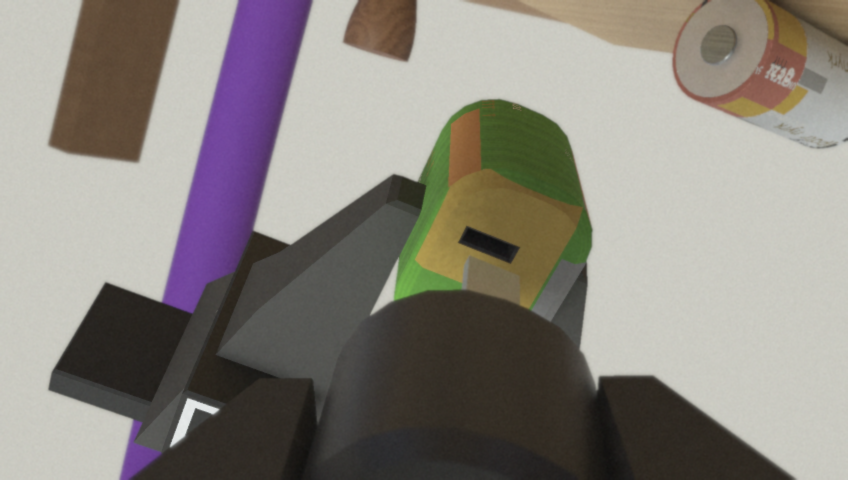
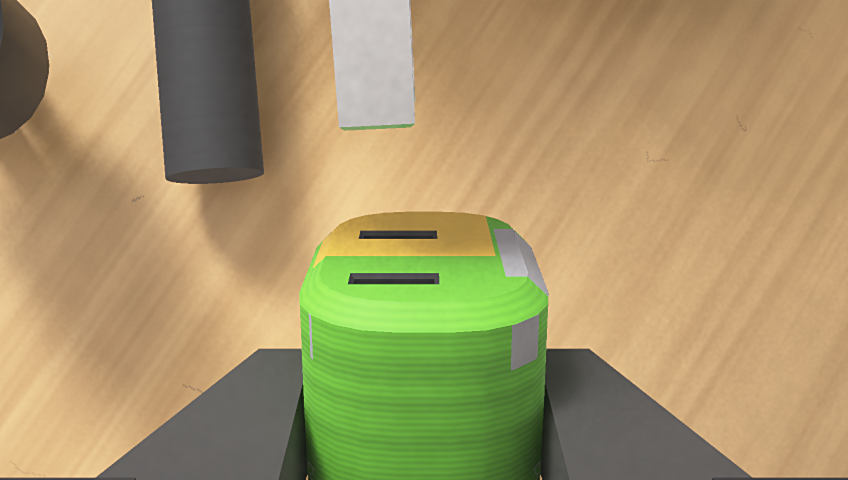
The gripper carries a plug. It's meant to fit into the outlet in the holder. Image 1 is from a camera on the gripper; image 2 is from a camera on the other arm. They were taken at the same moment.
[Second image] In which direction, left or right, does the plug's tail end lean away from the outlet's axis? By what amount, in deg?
left, 3°
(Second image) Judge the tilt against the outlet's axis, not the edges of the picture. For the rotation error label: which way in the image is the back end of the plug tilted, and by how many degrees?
Left, 3°
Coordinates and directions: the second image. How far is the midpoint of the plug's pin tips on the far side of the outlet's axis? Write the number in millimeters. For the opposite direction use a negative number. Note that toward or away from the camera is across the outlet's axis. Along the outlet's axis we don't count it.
3.4
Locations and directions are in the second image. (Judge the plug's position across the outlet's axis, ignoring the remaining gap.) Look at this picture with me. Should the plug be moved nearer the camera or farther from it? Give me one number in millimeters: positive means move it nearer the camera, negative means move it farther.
+3.4 mm
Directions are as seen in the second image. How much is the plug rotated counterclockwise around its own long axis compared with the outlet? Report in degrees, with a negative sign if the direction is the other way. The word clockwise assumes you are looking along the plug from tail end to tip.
0
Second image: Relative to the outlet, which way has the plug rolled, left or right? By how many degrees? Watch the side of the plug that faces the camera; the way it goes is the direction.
0°
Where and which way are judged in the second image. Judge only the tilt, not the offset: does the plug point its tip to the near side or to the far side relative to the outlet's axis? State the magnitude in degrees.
0°
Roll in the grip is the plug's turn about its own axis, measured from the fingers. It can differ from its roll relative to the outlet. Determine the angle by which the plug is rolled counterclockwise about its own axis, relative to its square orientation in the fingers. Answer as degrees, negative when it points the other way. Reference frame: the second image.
-24
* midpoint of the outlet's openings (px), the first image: [468, 283]
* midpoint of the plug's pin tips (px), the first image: [469, 311]
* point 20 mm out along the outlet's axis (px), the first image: [468, 377]
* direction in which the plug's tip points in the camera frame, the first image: [0.09, -0.47, 0.88]
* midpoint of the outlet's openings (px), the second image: [396, 255]
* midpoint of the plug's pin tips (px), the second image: [380, 116]
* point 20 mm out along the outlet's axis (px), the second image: [394, 29]
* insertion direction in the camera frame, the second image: [0.00, 0.96, 0.30]
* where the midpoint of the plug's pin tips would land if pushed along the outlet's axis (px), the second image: [382, 244]
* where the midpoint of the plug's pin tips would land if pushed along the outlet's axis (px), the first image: [469, 259]
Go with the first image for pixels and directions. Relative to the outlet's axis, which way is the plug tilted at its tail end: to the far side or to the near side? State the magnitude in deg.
near side, 1°
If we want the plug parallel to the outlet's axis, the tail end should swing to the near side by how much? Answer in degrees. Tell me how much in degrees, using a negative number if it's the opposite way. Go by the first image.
-1
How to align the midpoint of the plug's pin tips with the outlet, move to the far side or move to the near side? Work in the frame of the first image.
far side
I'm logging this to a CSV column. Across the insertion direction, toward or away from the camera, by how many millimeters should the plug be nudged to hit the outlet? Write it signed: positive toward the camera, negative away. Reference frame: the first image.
-3.6
